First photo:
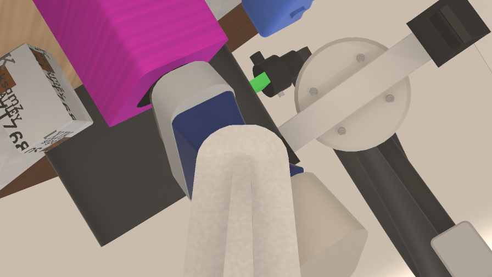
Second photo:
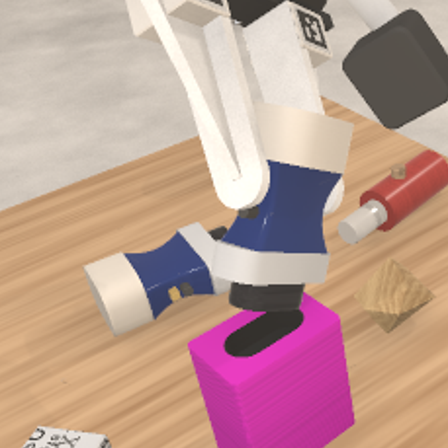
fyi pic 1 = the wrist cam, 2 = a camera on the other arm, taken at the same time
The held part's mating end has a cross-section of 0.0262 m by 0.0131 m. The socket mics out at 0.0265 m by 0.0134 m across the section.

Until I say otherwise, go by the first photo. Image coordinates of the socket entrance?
[164, 86]
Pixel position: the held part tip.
[175, 107]
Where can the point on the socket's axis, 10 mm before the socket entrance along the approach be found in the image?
[183, 117]
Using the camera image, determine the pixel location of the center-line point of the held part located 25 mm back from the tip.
[225, 170]
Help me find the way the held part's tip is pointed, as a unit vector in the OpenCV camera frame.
[-0.55, -0.63, 0.55]
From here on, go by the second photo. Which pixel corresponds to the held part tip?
[264, 305]
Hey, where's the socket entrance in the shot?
[264, 330]
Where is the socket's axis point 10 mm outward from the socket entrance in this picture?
[259, 304]
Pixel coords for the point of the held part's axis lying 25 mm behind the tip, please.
[281, 223]
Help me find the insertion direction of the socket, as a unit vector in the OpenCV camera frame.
[0.07, 0.83, 0.55]
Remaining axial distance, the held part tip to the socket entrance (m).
0.0070 m
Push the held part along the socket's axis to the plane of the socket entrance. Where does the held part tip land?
[268, 323]
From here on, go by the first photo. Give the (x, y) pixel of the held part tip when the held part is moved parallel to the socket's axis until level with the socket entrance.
[162, 84]
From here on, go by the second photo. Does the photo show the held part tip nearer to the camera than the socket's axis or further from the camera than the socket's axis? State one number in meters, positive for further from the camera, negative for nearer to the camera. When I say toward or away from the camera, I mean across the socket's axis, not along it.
0.0030
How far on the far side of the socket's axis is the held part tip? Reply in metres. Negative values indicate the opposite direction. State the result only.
0.0030
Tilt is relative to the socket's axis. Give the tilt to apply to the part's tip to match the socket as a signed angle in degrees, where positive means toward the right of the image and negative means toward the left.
+23°
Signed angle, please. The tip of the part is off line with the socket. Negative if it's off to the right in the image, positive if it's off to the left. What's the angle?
23°
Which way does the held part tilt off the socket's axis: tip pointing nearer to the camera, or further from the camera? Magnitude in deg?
26° nearer
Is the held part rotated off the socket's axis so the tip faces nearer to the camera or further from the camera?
nearer
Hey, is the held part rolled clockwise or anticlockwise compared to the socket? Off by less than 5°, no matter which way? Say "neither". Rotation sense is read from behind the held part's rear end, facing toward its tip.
anticlockwise
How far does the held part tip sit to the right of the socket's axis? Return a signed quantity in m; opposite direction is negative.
0.0016
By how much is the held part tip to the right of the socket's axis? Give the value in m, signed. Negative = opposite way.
0.0016
